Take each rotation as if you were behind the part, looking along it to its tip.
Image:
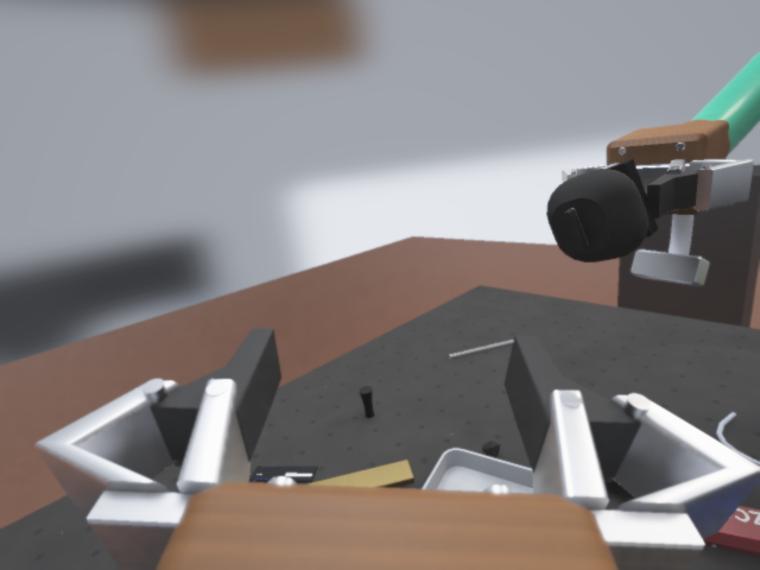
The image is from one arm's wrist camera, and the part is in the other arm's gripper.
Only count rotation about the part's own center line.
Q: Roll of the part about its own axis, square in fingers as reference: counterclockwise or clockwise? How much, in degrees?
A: 18.8° clockwise
